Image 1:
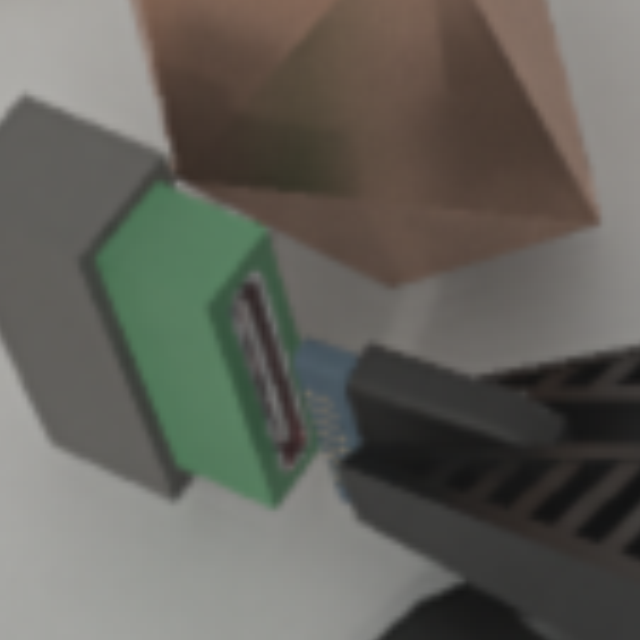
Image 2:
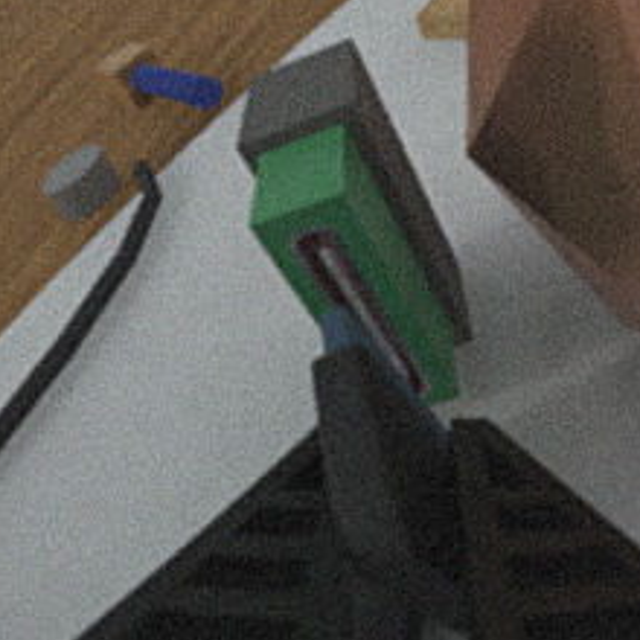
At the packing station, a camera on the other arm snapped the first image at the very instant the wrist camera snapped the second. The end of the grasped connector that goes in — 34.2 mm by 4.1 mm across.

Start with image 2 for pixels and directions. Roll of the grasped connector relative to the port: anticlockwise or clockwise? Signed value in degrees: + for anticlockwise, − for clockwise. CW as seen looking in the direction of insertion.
3
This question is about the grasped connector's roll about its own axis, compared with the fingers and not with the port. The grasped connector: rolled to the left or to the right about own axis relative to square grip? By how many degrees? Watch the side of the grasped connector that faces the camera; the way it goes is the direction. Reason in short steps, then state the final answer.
Across its leading end, its midline runs from (378, 390) to (406, 378)
Square in the fingers, that would run from (377, 386) to (407, 382)
So it's rolled about 24° to the left
Answer: Left, 24 degrees
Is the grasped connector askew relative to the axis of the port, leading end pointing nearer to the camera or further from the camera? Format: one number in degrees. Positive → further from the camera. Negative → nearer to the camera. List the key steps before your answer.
Leading end at (392, 384)
30 mm back along its center line: (443, 592)
If it were straight, that would be at (410, 598)
The difference has a component of 1.4 px nearer to the camera
At about 3.11 px/mm, that's 1.4 / 3.11 = 0.5 mm
Its tail end leans asin(0.5 / 30) = 1° that way, so its leading end points further from the camera
Answer: 1
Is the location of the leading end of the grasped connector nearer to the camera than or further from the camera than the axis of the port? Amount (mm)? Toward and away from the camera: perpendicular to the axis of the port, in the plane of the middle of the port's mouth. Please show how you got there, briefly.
Image 2: leading end at (392, 384), port at (368, 324)
Image 1: leading end at (324, 422), port at (271, 377)
Let g be the gap along the axis, d the offset away from image 2's camera, and s the offset to the right in image 2
s ≈ 2.7 mm
In image 2 it looks 8.1 mm out along the axis: 0.74 g + 0.67 d - 0.01 s = 8.1
In image 1 it looks 2.4 mm across the axis (down is positive): 0.73 d - 0.68 s = 2.4
Solving: g = 5.7 mm, d = 5.8 mm
Answer: Further, 5.8 mm
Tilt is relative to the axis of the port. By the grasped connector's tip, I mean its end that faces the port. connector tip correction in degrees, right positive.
7
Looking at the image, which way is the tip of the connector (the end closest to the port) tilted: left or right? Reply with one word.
left
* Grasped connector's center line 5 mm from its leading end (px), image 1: (362, 435)
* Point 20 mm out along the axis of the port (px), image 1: (416, 442)
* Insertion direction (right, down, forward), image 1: [-0.88, -0.39, 0.27]
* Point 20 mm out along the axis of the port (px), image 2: (375, 453)
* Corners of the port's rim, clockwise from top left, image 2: (292, 239), (327, 227), (428, 390), (400, 398)
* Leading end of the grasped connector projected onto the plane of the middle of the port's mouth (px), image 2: (390, 351)
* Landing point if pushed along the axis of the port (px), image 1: (283, 404)
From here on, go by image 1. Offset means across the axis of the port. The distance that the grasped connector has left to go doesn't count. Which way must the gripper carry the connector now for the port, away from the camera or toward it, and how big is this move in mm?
Toward the camera, 5.9 mm.
